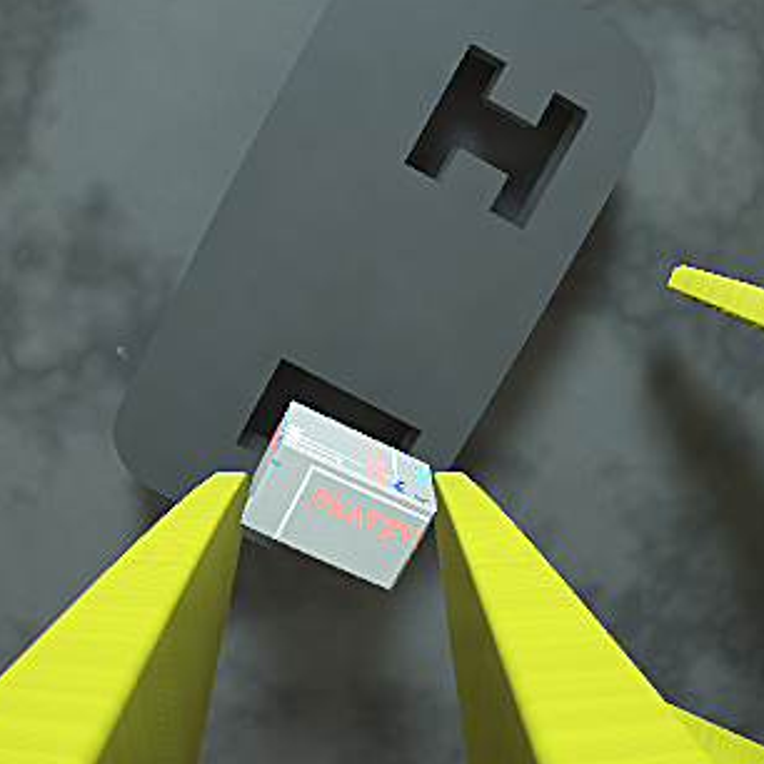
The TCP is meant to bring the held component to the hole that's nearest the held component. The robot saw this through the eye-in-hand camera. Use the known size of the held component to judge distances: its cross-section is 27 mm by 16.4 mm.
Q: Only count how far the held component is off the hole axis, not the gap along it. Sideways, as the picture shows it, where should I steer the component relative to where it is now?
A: Further left
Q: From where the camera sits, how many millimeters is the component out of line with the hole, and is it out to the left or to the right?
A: 2.7 mm, to the right
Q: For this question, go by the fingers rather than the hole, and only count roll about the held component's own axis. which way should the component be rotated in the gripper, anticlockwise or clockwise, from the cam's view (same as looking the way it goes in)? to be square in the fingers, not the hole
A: anticlockwise
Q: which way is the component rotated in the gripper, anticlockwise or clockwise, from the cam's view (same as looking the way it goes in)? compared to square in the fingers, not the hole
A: clockwise
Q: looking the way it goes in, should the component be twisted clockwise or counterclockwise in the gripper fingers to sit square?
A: counterclockwise
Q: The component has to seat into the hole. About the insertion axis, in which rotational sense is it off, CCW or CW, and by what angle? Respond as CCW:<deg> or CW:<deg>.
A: CCW:2.0
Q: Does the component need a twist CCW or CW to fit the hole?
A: It needs a 2.0° twist CW.
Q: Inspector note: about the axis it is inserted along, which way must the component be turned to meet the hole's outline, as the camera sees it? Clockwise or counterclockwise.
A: clockwise
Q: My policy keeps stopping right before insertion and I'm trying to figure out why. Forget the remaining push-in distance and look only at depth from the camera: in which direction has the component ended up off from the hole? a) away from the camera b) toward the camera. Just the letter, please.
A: a
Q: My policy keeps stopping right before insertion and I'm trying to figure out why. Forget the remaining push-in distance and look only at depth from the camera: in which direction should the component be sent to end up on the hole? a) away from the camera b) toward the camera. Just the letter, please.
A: b
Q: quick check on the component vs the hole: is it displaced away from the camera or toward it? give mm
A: away from the camera, 2.1 mm
